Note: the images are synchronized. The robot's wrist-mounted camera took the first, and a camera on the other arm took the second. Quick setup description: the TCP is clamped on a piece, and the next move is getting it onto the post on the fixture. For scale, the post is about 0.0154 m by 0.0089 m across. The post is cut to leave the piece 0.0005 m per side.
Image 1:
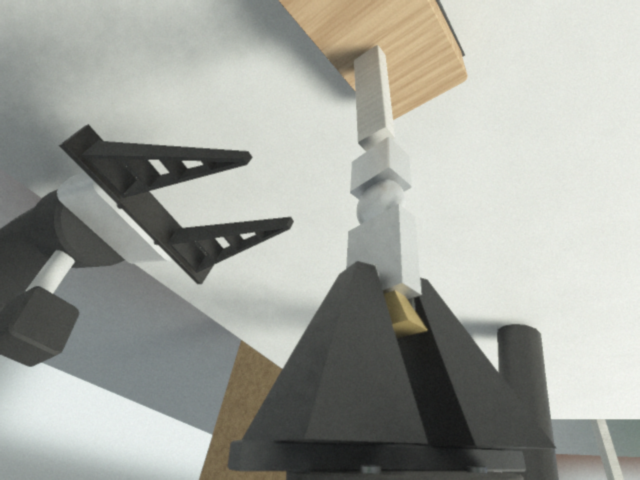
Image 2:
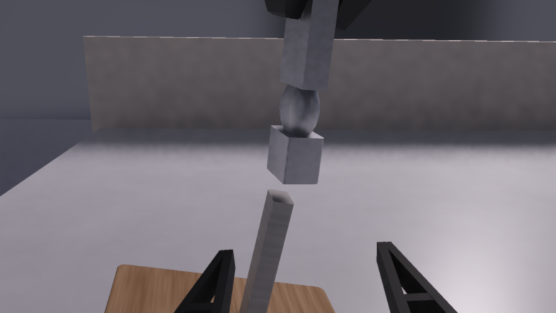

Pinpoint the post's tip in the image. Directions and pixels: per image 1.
[376, 140]
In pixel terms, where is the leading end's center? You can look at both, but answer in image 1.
[380, 159]
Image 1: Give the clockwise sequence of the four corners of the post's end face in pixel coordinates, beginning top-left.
[356, 142], [386, 126], [395, 138], [367, 153]
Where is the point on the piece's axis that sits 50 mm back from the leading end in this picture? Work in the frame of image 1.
[380, 251]
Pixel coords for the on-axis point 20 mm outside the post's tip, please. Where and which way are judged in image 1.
[378, 174]
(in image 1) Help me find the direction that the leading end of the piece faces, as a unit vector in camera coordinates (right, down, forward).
[0.09, -0.81, 0.58]
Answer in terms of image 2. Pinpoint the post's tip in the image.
[280, 196]
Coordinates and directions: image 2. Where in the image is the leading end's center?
[291, 176]
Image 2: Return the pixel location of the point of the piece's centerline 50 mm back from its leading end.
[305, 52]
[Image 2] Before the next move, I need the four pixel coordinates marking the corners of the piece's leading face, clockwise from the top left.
[265, 168], [298, 168], [318, 184], [282, 184]
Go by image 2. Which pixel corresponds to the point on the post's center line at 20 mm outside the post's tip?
[291, 150]
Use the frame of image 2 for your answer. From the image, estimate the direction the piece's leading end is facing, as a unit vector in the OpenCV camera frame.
[-0.10, 0.96, 0.27]
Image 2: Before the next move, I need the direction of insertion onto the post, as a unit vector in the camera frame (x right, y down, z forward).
[-0.22, 0.94, 0.25]
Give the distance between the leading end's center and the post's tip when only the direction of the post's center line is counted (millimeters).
9.5 mm
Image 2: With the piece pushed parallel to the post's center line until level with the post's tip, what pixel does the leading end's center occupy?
[286, 197]
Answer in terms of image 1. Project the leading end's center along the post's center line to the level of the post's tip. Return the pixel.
[378, 143]
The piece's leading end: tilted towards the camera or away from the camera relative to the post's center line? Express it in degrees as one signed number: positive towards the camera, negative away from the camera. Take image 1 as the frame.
-6
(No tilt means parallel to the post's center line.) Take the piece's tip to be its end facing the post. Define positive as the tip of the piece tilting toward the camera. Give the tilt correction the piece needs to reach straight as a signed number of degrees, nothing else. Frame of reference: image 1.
6
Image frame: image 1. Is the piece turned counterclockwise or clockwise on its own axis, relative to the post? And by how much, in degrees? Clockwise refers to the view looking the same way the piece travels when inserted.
counterclockwise, 9 deg
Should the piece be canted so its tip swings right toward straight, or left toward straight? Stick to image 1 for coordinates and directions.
Left
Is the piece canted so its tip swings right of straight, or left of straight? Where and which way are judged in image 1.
Right
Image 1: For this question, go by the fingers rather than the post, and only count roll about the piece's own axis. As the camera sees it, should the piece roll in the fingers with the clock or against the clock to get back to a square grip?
against the clock
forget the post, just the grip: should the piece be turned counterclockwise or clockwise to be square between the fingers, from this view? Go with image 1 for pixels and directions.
counterclockwise
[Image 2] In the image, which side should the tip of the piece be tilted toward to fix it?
Left
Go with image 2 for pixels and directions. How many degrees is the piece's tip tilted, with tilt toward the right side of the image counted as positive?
7°
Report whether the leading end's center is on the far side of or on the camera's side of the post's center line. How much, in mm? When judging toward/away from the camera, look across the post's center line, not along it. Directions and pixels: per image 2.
far side, 0.5 mm
